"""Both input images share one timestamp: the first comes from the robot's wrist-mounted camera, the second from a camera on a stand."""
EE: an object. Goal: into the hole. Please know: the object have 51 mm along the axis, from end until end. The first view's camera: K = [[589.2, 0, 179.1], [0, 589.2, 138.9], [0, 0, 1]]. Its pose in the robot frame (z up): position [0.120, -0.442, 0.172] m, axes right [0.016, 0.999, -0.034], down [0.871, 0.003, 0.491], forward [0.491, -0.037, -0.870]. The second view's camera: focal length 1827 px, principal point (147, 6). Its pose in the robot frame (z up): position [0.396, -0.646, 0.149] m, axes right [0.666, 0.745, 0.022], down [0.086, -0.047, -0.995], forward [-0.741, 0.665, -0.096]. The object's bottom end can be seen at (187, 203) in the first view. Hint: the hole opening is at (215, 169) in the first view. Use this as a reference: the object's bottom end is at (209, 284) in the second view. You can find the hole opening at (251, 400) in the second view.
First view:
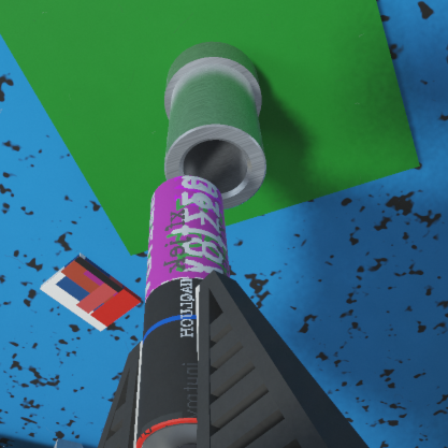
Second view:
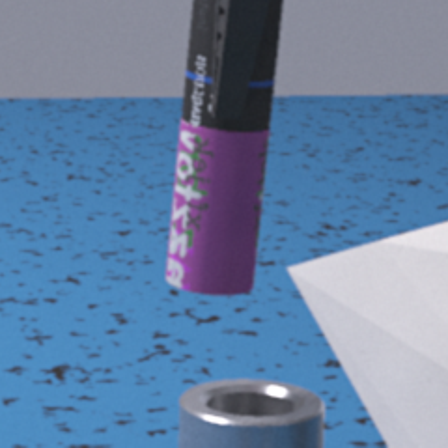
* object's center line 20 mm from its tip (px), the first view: (188, 278)
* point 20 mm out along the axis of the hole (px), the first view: (217, 223)
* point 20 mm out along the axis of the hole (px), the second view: (255, 279)
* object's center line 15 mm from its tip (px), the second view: (218, 193)
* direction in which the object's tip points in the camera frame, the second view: [-0.09, 0.99, 0.13]
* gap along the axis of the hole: 19.3 mm
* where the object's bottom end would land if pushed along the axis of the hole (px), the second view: (206, 400)
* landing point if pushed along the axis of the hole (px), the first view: (188, 153)

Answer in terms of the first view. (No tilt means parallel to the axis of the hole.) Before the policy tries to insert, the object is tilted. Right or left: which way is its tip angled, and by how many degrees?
Left, 2 degrees

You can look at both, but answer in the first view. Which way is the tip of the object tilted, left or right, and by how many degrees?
Left, 2 degrees

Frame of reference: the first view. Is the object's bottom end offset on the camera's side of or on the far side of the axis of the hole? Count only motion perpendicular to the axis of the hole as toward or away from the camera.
camera's side

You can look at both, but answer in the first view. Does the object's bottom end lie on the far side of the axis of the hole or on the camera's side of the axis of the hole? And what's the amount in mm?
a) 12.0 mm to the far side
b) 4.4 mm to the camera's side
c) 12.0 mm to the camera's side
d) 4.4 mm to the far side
b

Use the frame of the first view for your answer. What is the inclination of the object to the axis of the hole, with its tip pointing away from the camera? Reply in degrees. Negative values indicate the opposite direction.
-4

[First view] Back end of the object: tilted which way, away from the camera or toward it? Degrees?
Away from the camera, 4°
